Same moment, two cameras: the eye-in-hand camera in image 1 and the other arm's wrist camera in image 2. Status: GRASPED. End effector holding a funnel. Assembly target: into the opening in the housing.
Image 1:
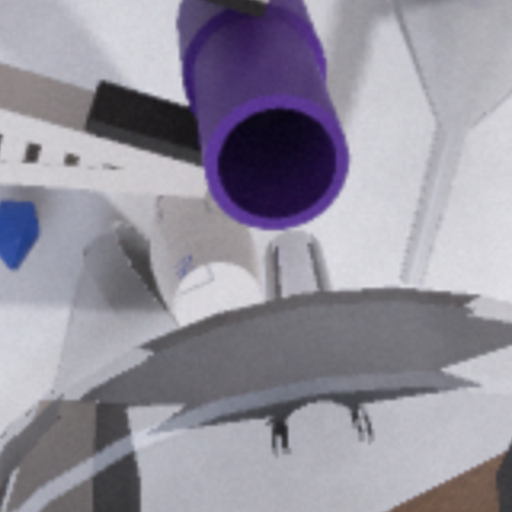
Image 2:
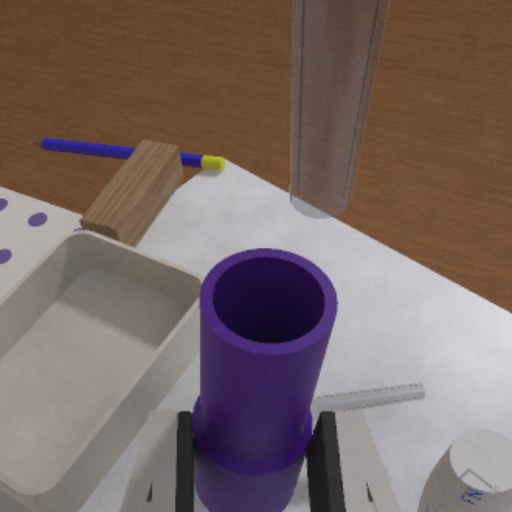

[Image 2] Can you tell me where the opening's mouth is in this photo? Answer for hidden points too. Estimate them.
(268, 298)

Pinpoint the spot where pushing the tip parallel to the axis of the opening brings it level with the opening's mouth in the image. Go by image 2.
(302, 286)

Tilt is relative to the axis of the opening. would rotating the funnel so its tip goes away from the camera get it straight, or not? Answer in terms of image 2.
no

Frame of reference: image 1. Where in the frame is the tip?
(294, 258)

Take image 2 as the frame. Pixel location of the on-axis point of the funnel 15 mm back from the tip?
(333, 73)

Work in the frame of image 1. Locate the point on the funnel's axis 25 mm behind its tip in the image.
(308, 351)

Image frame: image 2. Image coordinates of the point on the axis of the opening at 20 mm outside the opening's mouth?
(285, 170)

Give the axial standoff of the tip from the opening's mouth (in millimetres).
15.2

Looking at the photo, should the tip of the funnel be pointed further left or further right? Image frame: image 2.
It should be pointed further left.

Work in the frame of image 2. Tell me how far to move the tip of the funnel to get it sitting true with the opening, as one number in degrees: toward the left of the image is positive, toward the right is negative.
4°

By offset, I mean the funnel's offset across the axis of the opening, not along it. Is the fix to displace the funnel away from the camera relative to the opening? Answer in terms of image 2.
No

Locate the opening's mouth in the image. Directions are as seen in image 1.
(277, 164)

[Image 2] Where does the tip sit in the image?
(320, 195)

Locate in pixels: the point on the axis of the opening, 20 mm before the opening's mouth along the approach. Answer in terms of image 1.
(295, 238)

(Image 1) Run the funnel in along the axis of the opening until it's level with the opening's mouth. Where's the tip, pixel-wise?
(280, 201)
